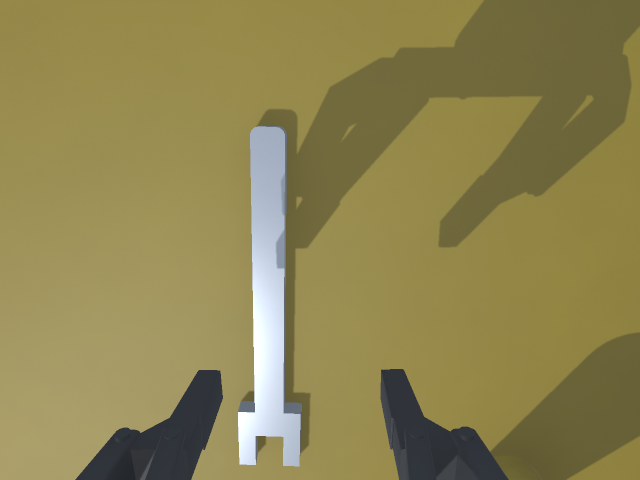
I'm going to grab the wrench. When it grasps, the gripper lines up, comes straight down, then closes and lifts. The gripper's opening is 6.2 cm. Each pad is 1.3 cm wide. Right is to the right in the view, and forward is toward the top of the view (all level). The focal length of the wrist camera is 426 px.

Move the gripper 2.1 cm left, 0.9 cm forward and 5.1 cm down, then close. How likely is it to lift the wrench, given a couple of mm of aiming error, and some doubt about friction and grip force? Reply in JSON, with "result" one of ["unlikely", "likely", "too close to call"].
{"result": "likely"}

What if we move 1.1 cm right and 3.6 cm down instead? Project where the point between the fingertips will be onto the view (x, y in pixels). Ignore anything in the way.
(329, 336)

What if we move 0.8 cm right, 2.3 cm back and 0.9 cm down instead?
(320, 417)

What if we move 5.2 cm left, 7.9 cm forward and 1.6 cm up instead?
(121, 190)

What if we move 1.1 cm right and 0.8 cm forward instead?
(329, 367)

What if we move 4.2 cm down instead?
(305, 329)

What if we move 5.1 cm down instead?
(306, 321)
